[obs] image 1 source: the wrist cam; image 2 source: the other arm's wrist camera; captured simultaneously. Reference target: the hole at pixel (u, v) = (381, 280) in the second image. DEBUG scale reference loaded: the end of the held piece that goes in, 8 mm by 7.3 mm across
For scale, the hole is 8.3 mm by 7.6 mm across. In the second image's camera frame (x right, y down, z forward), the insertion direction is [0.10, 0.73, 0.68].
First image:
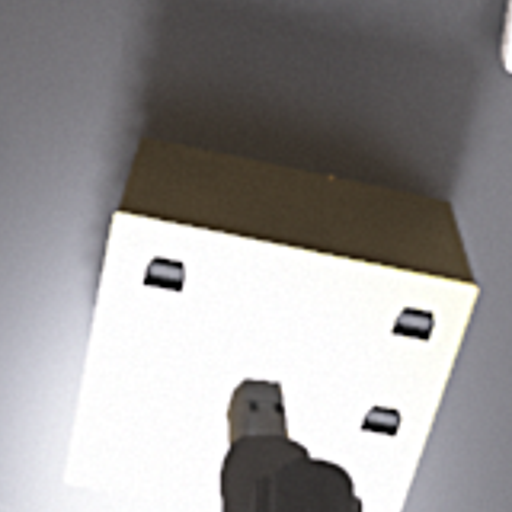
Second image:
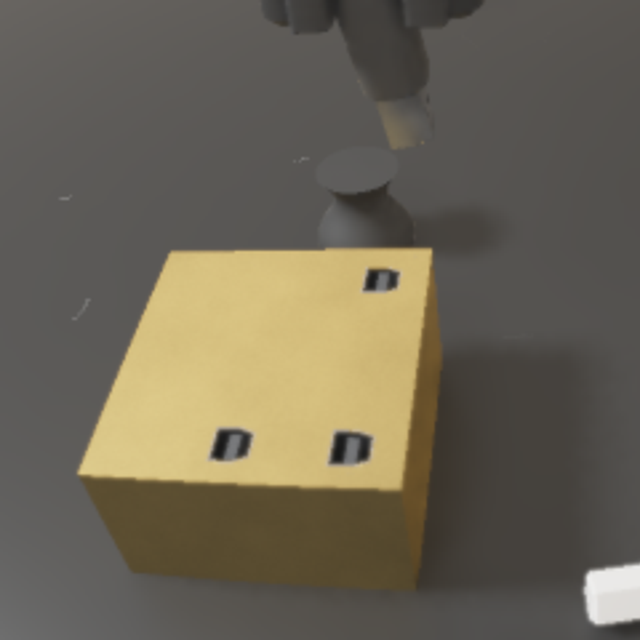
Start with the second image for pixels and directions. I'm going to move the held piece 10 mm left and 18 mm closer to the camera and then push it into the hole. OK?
No. That move goes the wrong way. Tilt the held piece's rear end 9 degrees right and 7 degrees farther from the camera, pivoting on its leading end. Shift the held piece 10 mm left and 18 mm farther from the camera. Then guide it straight in.
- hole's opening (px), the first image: (165, 273)
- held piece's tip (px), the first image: (256, 394)
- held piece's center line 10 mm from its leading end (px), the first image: (262, 450)
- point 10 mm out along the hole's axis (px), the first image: (159, 303)
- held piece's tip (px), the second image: (414, 132)
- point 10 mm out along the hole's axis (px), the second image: (376, 244)
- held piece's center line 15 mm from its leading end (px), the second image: (392, 65)
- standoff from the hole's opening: 48 mm
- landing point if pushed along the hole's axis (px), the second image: (433, 329)
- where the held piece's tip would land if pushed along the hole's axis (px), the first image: (263, 231)
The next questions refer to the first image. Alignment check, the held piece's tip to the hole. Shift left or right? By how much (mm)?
17 mm left
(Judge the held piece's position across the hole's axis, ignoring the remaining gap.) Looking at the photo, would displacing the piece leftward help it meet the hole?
Yes
